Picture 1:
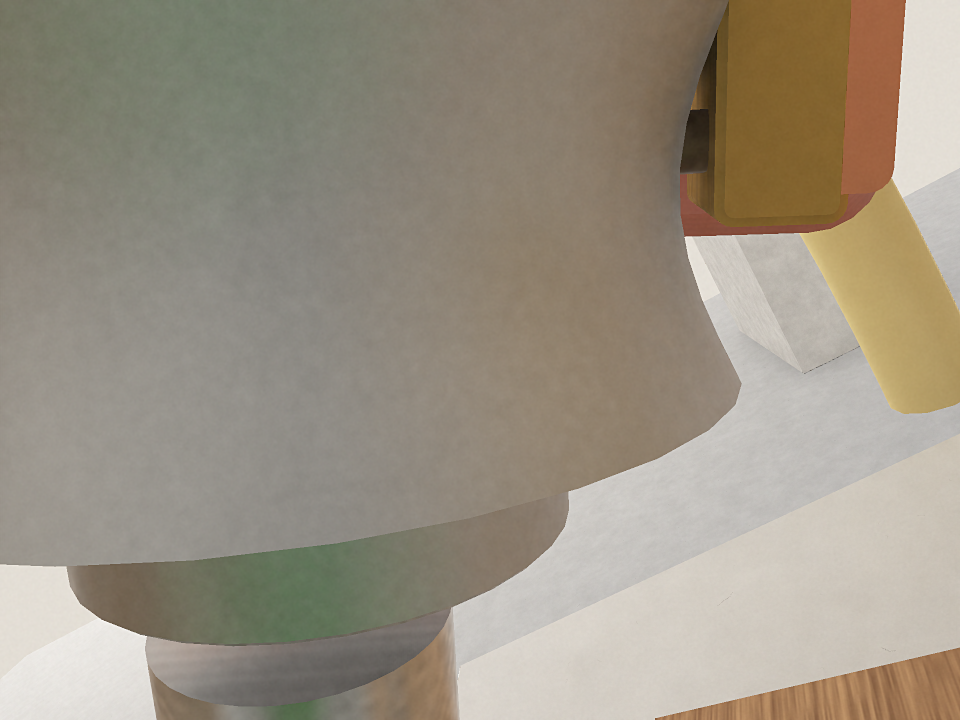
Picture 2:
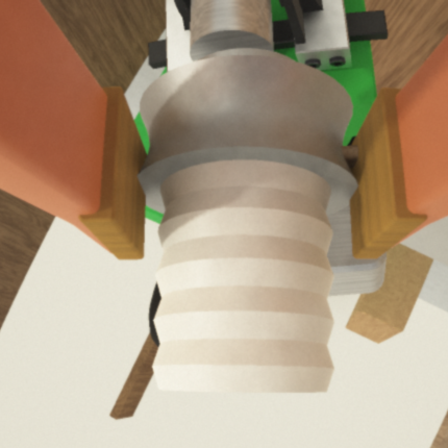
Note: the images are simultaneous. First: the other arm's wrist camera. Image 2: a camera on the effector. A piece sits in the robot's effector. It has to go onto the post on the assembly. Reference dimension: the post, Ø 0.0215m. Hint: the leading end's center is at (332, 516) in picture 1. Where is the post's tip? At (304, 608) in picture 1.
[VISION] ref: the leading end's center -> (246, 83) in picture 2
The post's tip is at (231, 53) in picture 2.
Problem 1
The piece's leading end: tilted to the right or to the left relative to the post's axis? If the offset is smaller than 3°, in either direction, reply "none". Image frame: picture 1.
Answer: none

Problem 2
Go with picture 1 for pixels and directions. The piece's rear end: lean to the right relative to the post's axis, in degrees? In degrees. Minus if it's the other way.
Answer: 0

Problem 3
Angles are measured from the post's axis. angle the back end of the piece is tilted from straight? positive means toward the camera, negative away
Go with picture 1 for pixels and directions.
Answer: -2°

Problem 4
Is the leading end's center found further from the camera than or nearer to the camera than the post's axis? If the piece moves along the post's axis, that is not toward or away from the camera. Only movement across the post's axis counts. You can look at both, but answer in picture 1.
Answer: nearer

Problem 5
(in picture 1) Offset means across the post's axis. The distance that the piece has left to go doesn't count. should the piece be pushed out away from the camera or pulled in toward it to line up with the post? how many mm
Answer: pushed out away from the camera, 3.0 mm

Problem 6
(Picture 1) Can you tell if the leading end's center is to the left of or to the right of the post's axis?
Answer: right
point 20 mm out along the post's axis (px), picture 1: (274, 338)
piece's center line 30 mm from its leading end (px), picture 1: (281, 45)
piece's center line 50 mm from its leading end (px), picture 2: (244, 277)
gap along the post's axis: 8.1 mm
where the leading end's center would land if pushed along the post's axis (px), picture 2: (245, 56)
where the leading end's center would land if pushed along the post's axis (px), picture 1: (343, 624)

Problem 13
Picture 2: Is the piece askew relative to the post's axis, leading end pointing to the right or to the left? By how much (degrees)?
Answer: right, 1°

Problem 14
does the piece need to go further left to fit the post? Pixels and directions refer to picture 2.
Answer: yes
